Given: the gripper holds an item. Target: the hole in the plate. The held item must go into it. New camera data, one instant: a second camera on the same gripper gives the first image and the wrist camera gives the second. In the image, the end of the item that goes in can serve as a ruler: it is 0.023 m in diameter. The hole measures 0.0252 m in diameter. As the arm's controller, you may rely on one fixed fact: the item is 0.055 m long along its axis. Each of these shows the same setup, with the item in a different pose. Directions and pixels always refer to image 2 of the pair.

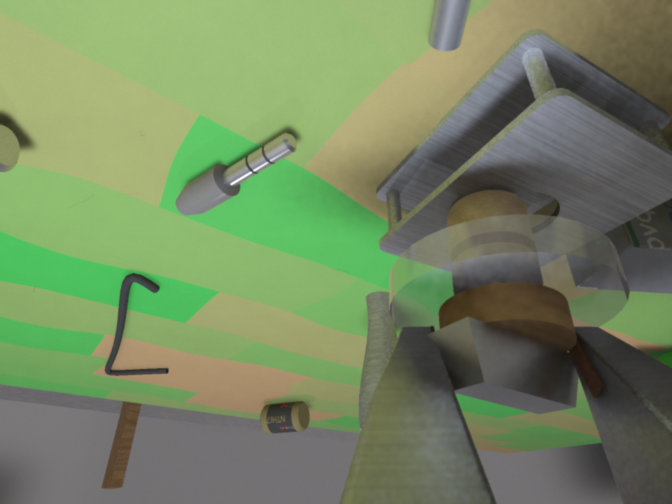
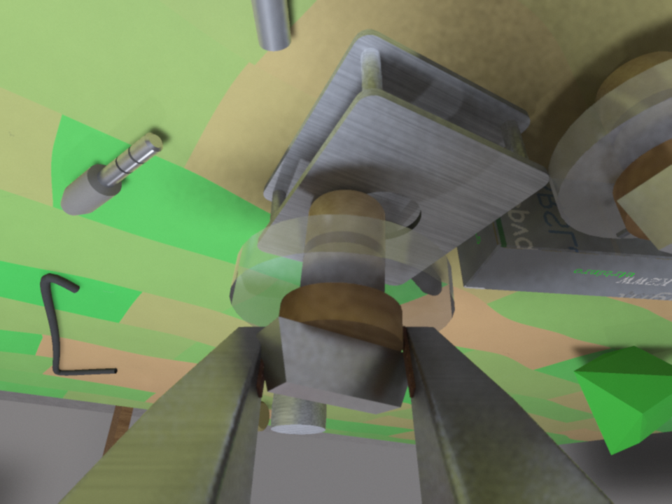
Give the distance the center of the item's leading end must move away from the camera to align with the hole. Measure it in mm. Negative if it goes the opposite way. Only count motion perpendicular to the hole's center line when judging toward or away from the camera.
4
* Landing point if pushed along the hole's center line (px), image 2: (347, 211)
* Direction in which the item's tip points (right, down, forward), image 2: [0.06, -0.84, 0.54]

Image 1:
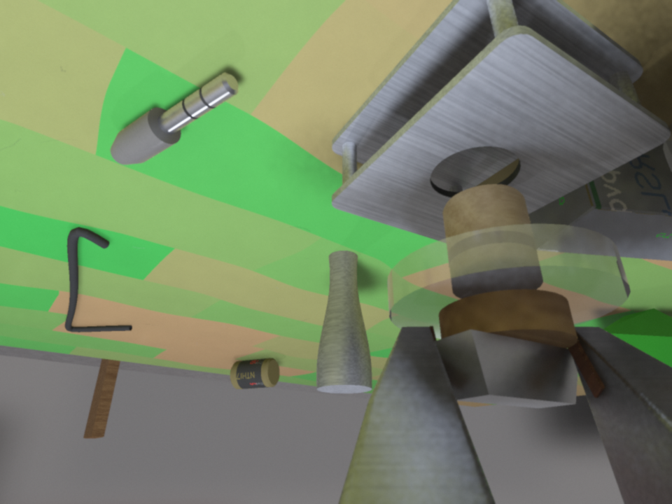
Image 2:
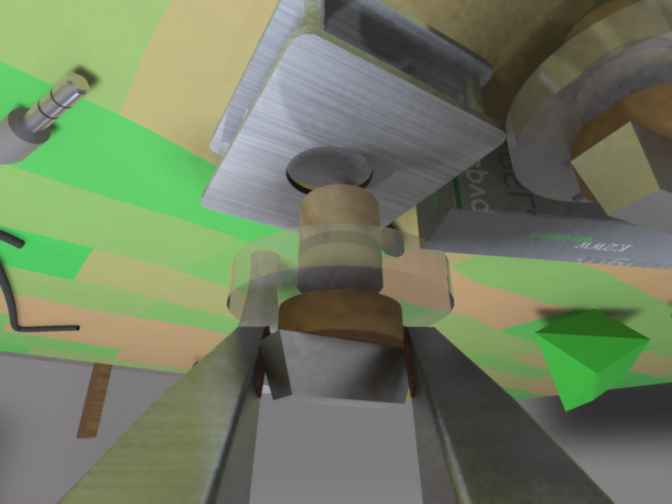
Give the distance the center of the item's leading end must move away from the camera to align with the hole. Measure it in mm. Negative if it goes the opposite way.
-6
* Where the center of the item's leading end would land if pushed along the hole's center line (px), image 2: (339, 186)
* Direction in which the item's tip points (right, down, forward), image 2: [0.00, -0.90, 0.44]

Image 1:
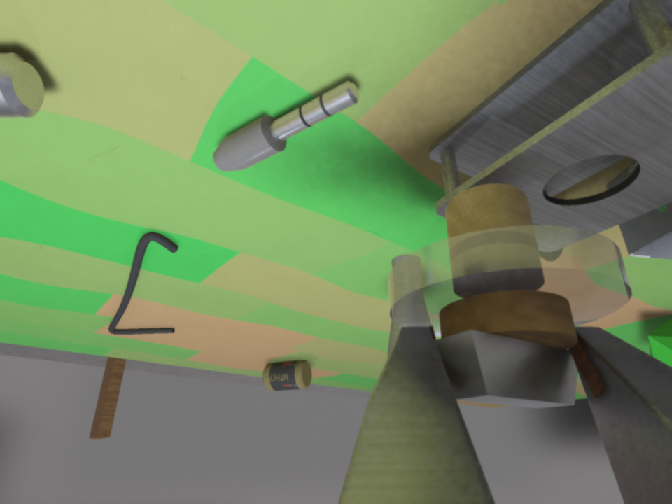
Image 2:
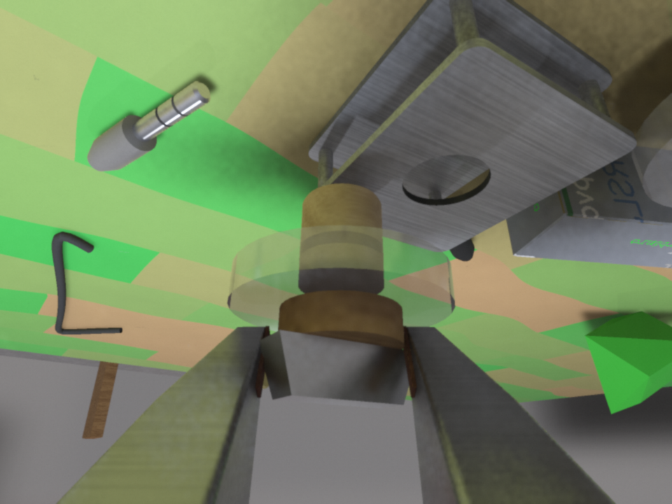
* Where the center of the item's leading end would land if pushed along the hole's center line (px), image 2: (341, 189)
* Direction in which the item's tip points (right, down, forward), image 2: [0.01, -0.91, 0.43]

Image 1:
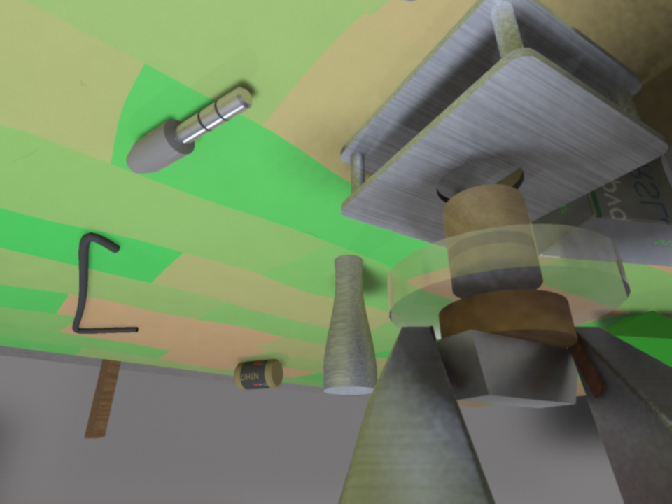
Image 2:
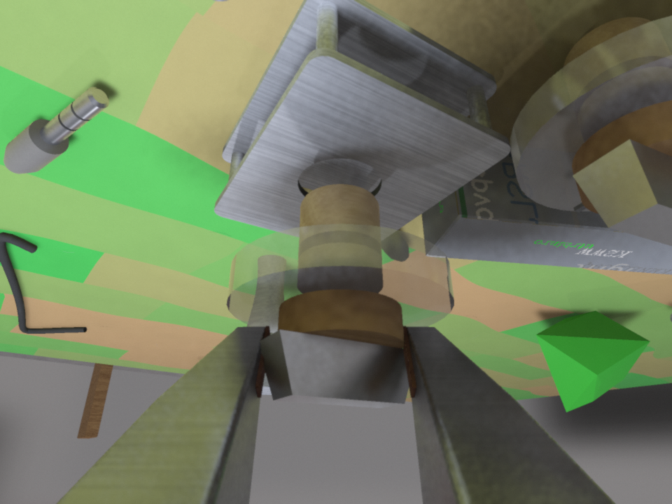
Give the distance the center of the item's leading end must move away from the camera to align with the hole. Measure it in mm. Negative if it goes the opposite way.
0
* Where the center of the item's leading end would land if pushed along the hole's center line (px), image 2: (339, 185)
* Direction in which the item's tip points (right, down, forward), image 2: [0.00, -0.90, 0.44]

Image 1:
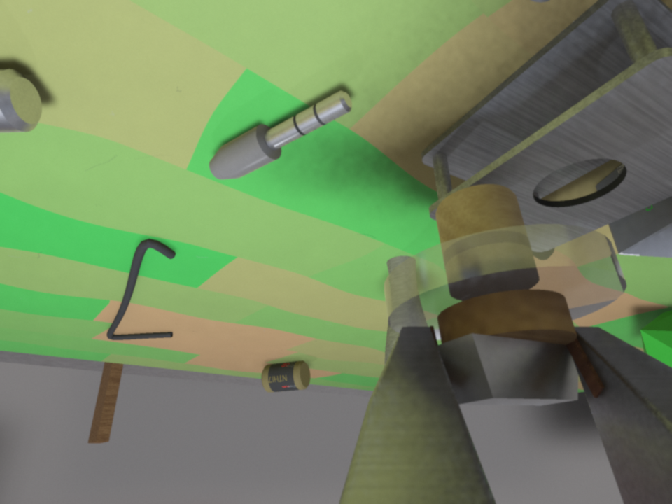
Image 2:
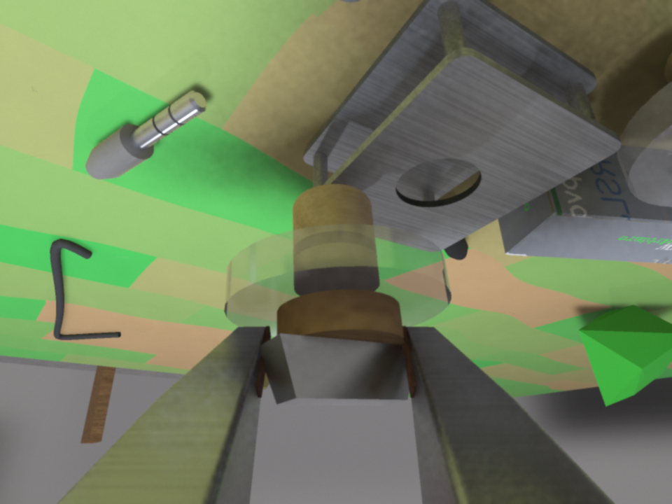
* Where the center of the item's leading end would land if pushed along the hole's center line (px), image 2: (331, 188)
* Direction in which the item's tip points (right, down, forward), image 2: [-0.06, -0.90, 0.43]

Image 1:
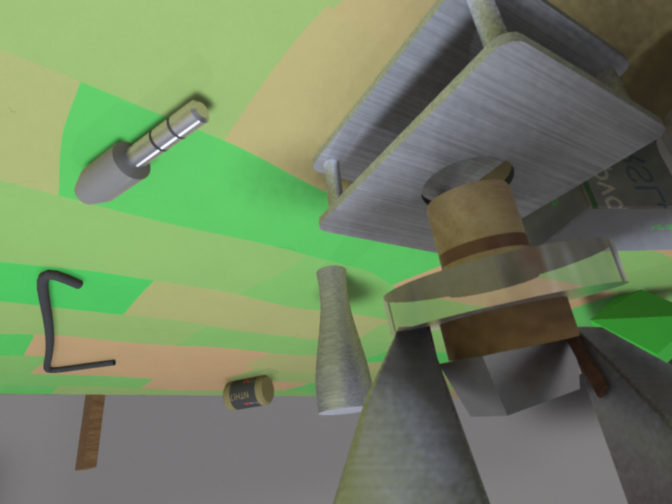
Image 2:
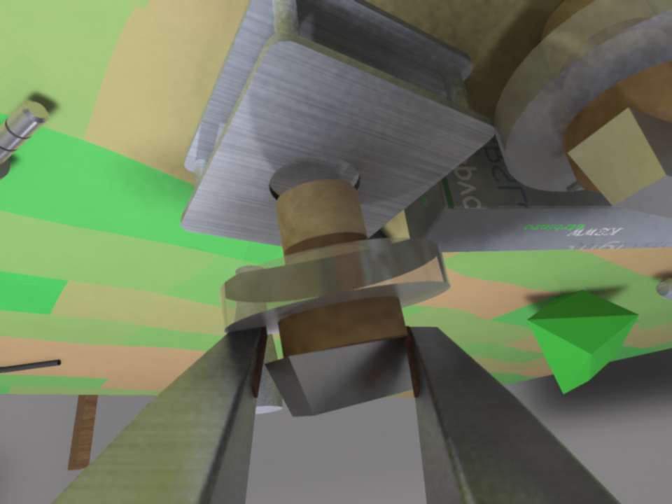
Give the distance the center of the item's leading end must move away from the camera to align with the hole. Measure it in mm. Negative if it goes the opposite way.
-2
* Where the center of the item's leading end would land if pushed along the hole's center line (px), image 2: (315, 190)
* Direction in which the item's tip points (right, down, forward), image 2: [-0.19, -0.95, 0.26]
